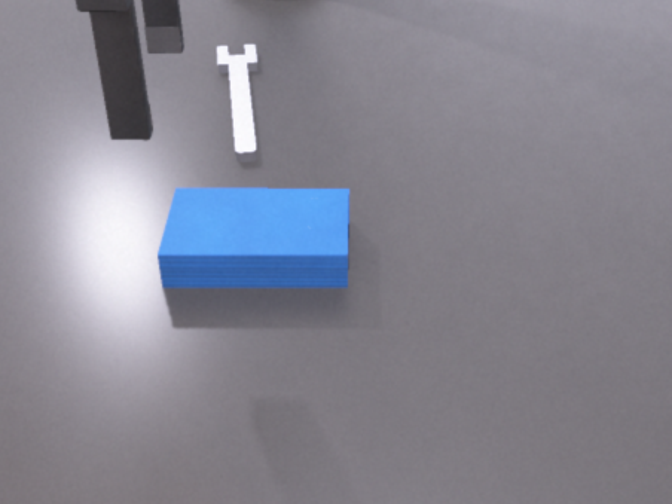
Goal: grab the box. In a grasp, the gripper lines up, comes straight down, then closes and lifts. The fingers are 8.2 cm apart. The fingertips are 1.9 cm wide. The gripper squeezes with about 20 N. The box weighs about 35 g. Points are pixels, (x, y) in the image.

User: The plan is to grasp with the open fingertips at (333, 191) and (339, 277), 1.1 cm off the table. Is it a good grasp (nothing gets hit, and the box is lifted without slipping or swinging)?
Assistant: Yes.
